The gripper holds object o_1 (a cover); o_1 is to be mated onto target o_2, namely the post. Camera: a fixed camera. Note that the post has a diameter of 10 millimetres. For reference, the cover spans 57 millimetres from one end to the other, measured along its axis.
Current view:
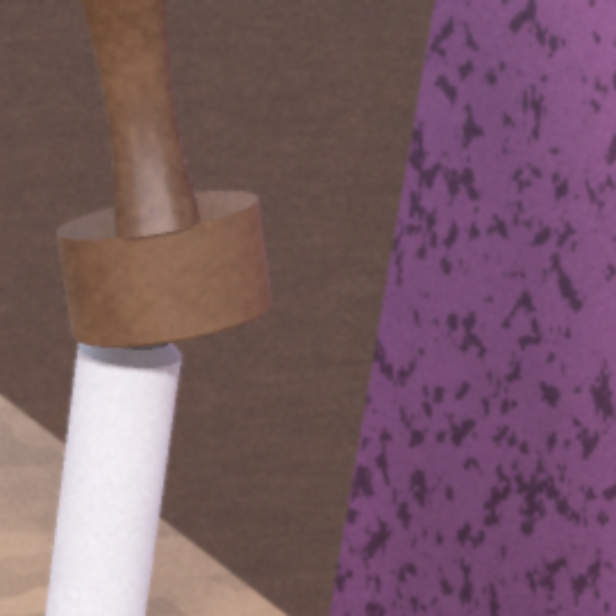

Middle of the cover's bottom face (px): (172, 321)
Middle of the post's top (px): (131, 337)
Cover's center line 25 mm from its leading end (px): (132, 55)
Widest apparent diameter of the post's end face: 75 px
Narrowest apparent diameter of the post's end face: 24 px
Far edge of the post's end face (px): (133, 325)
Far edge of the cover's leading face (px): (176, 300)
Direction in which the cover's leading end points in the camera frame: [0.19, 0.93, 0.31]
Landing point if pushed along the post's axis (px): (167, 353)

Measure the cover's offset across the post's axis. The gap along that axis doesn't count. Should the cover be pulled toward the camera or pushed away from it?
pushed

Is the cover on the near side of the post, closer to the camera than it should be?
Yes

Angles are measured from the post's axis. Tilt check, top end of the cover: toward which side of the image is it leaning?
Left

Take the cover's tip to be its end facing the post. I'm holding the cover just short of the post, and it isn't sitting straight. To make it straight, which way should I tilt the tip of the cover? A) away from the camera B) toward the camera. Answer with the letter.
A

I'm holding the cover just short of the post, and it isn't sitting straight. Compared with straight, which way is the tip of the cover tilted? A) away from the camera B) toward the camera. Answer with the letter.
B
